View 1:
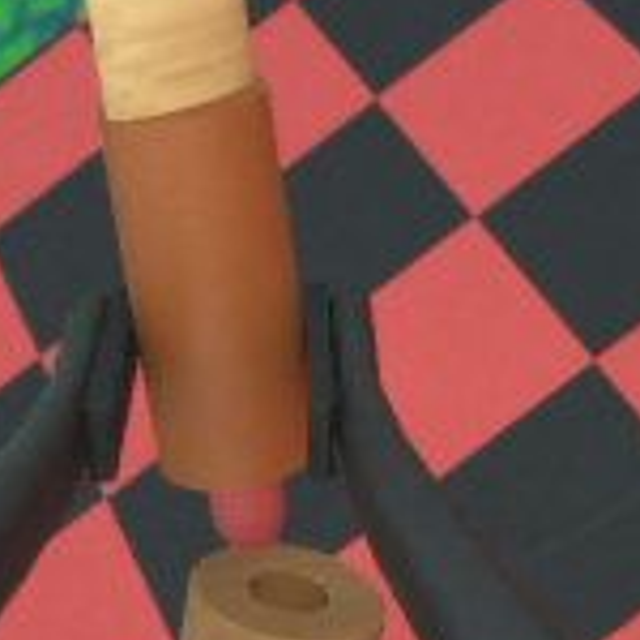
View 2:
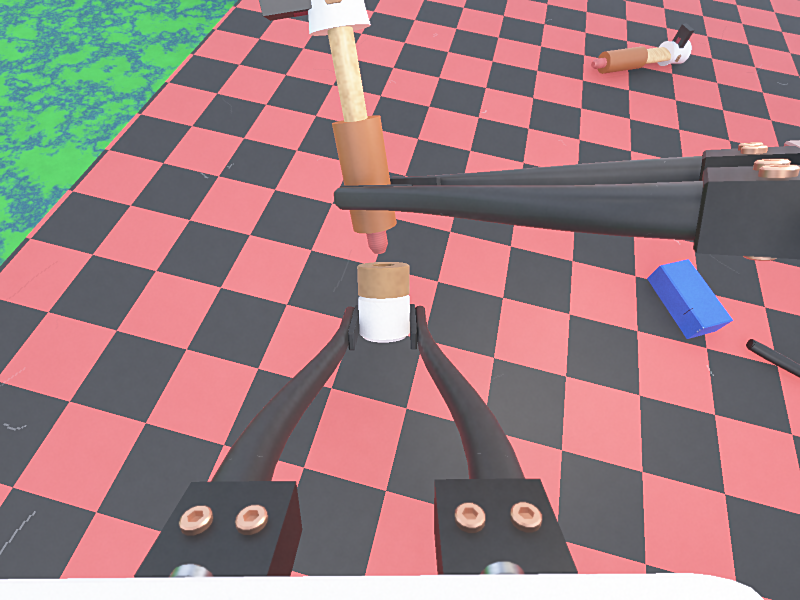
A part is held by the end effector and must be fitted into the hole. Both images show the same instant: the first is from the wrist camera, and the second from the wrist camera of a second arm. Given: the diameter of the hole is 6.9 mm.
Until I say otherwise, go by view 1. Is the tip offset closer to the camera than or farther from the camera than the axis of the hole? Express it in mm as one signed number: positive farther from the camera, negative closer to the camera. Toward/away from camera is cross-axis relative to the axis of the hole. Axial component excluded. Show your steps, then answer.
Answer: View 1: tip at (254, 542), hole at (288, 590)
View 2: tip at (379, 251), hole at (383, 264)
Let g be the gap along the axis, d the offset away from view 1's camera, and s the offset to the right in view 1
s ≈ -3.5 mm
In view 1 it looks 3.2 mm out along the axis: 0.88 g + 0.48 d + 0.01 s = 3.2
In view 2 it looks -1.1 mm across the axis (right is positive): -0.77 d + 0.64 s = -1.1
Solving: g = 4.5 mm, d = -1.5 mm
Answer: -1.5
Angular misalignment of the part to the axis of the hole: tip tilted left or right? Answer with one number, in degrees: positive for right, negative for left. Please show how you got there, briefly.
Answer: Tip at (254, 542)
30 mm back along its center line: (199, 203)
If it were straight, that would be at (311, 200)
The difference has a component of 109.0 px left
At about 12.78 px/mm, that's 109.0 / 12.78 = 8.5 mm
Its rear end leans asin(8.5 / 30) = 16° that way, so its tip points right
Answer: 16
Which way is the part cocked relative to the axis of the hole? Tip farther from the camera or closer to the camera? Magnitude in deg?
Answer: Farther, 3°
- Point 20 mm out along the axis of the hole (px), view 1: (326, 372)
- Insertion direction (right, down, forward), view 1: [-0.15, 0.94, 0.30]
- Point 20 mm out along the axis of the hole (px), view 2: (381, 201)
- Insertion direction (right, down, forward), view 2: [0.01, 0.98, 0.21]
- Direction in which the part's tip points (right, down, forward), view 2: [0.14, 0.88, 0.46]
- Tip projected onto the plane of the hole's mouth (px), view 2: (379, 266)
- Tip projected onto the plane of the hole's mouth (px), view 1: (245, 591)
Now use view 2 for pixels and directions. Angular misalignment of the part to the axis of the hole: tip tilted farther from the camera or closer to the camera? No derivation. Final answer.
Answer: Farther
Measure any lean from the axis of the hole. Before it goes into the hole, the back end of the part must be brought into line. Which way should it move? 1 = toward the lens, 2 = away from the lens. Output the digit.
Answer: 2
